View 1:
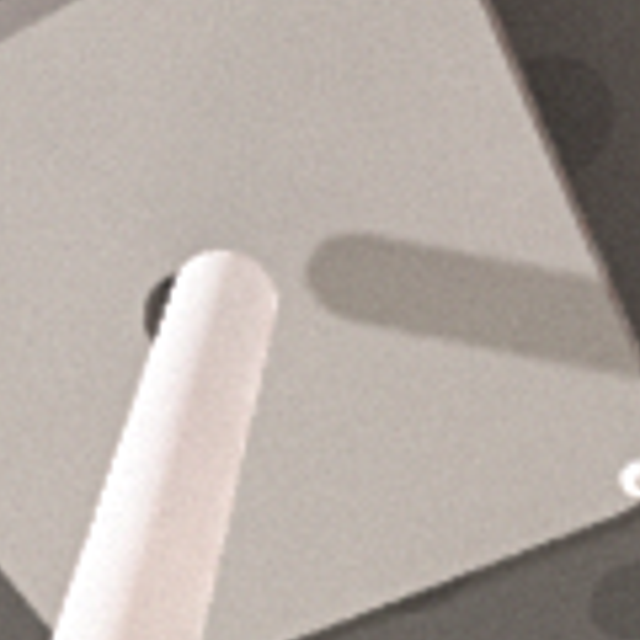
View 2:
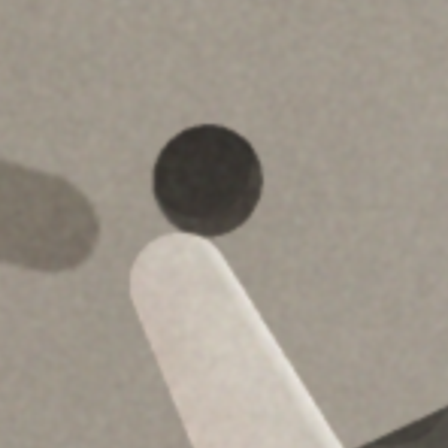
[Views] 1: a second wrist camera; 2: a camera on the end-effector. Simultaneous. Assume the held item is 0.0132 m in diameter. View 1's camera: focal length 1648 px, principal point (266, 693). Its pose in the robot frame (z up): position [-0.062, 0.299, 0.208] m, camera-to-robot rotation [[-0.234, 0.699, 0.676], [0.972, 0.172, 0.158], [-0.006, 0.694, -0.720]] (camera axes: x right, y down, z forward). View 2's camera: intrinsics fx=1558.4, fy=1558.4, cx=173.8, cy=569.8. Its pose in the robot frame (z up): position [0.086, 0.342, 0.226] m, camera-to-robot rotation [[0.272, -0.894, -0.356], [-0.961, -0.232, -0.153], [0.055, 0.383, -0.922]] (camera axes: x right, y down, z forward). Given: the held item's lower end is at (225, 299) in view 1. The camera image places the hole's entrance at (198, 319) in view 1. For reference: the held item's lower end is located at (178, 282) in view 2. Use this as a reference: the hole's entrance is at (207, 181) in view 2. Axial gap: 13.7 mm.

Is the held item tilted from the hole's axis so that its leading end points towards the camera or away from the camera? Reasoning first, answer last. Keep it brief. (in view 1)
If it were straight, the held item would be seen about 31° from end-on
It's seen about 27° from end-on
Its rear end leans 31 - 27 = 4° towards the camera, so its leading end points away from the camera
So: Away
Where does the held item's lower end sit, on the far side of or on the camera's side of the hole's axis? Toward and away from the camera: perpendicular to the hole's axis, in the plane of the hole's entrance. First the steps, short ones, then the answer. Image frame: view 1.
Leading end at (225, 299), hole at (198, 319)
Gap along the axis ≈ 13.7 mm
Pushed straight in, it lands at (228, 246)
Its miss has a component of 74.6 px towards the camera
Scale that way ≈ 6.51 px/mm
Offset = 74.6 / 6.51 = 11.5 mm
So: Camera's side
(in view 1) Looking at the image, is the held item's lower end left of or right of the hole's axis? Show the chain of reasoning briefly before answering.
Leading end at (225, 299), hole at (198, 319)
Gap along the axis ≈ 13.7 mm
Pushed straight in, it lands at (228, 246)
Its miss has a component of 25.6 px right
Scale that way ≈ 7.31 px/mm
Offset = 25.6 / 7.31 = 3.5 mm
So: Right
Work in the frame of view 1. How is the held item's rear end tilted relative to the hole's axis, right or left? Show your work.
Leading end at (225, 299)
50 mm back along its center line: (165, 510)
If it were straight, that would be at (214, 544)
The difference has a component of 50.3 px left
At about 9.46 px/mm, that's 50.3 / 9.46 = 5.3 mm
Its rear end leans asin(5.3 / 50) = 6° that way, so its leading end points right
So: Left
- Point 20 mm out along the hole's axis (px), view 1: (192, 400)
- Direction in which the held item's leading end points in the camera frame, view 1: [0.11, -0.63, 0.77]
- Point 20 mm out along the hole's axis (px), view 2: (219, 205)
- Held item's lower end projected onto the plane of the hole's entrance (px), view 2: (173, 261)
